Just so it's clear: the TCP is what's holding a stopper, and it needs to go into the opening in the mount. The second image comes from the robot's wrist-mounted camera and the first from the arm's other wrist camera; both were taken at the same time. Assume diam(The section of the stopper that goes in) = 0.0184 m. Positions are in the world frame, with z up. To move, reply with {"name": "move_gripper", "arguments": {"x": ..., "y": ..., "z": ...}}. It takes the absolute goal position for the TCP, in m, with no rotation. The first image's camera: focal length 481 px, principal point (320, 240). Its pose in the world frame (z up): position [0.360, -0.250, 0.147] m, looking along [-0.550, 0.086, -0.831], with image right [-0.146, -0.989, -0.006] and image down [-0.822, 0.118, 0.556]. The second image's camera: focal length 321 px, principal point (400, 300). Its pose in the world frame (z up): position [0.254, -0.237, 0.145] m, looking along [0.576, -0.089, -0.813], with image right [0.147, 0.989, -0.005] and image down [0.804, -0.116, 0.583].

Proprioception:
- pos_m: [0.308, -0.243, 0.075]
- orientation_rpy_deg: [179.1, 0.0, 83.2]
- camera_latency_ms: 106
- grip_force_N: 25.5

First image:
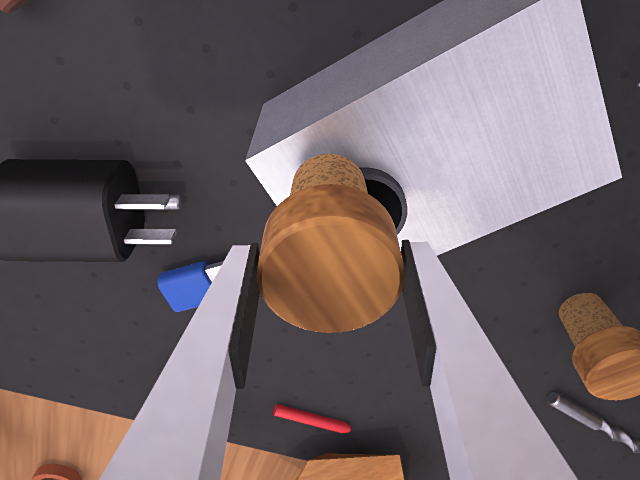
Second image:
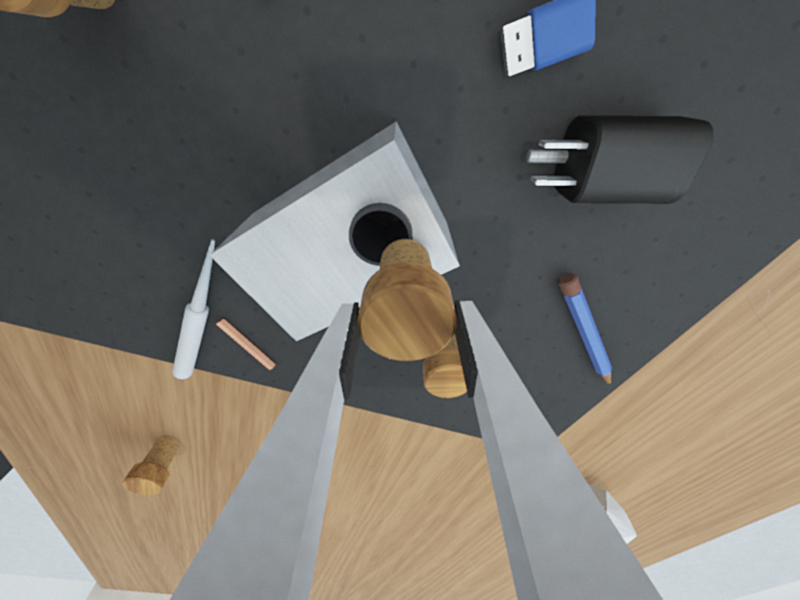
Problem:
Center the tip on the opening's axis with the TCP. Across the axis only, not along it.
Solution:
{"name": "move_gripper", "arguments": {"x": 0.299, "y": -0.250, "z": 0.075}}
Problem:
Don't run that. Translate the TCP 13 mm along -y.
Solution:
{"name": "move_gripper", "arguments": {"x": 0.308, "y": -0.256, "z": 0.075}}
